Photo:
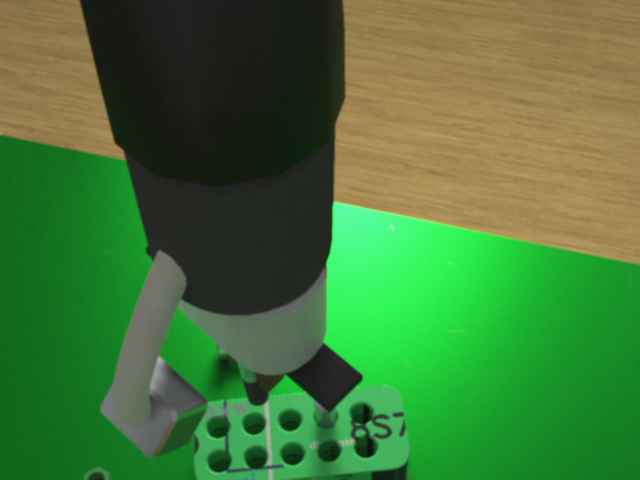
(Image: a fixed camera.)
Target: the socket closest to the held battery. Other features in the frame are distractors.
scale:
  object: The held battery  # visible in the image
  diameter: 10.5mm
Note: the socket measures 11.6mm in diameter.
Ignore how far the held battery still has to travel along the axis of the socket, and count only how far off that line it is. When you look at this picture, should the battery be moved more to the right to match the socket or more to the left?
left
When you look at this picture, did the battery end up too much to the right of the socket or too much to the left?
right
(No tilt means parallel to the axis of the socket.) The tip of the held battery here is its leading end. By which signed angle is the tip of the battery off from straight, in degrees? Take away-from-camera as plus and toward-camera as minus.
-3°
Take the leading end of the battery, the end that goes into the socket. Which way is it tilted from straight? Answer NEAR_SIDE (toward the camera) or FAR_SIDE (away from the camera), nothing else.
NEAR_SIDE
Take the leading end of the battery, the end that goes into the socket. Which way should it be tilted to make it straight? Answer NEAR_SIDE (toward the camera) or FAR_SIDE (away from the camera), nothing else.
FAR_SIDE
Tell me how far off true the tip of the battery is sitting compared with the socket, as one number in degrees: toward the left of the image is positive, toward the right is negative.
-2°
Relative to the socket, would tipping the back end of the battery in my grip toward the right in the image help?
Yes
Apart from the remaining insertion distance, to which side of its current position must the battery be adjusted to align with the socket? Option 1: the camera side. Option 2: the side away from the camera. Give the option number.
1
